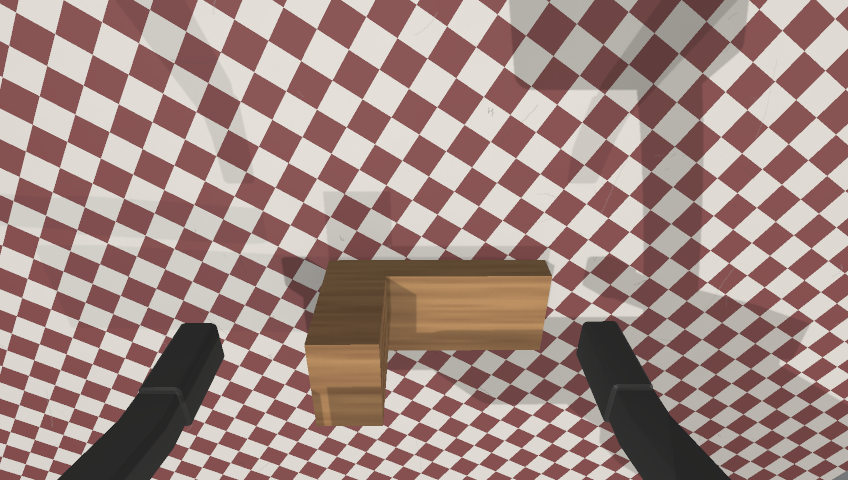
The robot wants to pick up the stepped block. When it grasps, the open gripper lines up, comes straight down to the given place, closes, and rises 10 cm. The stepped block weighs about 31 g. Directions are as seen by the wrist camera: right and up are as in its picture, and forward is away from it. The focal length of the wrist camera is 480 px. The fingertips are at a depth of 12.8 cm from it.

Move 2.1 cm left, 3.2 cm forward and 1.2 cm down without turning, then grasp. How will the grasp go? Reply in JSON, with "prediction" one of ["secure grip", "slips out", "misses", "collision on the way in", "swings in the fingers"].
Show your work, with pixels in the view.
Open fingertips: (199, 357) and (484, 355)
Their height above the table: 2.7 cm
Way in: clear.
The fingers overlap it by 1.8 cm from their tips.
Width at the pads: 2.0 cm
Once gripped, the pads press on it head-on.
Weight: about 31 g
Center of mass: (400, 324), 1.6 cm horizontally from the middle of where it's gripped
The pads can hold that.
Answer: {"prediction": "secure grip"}
